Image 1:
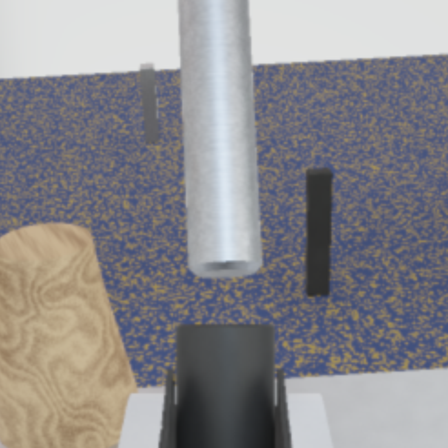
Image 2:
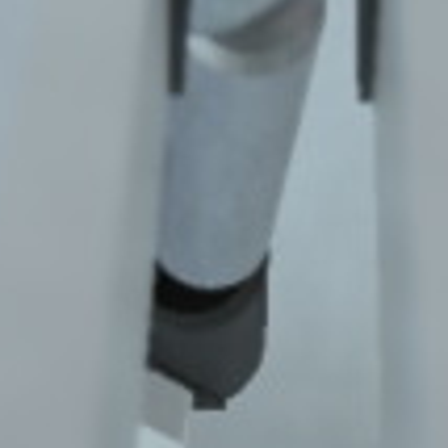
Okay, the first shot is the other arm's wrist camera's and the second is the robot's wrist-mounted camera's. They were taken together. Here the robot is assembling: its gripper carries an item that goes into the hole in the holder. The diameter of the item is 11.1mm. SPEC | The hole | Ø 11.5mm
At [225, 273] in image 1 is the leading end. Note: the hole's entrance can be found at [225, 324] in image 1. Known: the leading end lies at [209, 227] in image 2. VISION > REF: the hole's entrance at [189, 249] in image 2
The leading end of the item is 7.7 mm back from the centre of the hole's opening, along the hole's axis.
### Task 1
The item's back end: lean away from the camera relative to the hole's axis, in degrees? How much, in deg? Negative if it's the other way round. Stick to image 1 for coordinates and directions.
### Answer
+3.8
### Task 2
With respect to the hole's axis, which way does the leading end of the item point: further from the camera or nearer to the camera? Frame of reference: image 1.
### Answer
nearer
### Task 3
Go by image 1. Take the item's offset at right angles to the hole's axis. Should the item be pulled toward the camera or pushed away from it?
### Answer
pulled
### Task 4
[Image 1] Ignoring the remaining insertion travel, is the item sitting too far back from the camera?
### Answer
Yes.
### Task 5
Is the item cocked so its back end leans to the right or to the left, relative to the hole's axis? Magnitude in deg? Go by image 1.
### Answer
left, 2.6°
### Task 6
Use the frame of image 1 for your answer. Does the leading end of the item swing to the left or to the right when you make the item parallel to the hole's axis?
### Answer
left
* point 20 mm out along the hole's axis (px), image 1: [225, 190]
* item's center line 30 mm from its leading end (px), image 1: [216, 80]
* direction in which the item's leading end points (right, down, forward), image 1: [0.04, 1.00, -0.08]
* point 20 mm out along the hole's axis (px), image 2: [184, 177]
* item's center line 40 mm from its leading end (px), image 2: [241, 37]
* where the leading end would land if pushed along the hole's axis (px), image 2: [210, 253]
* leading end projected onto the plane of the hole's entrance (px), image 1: [225, 324]
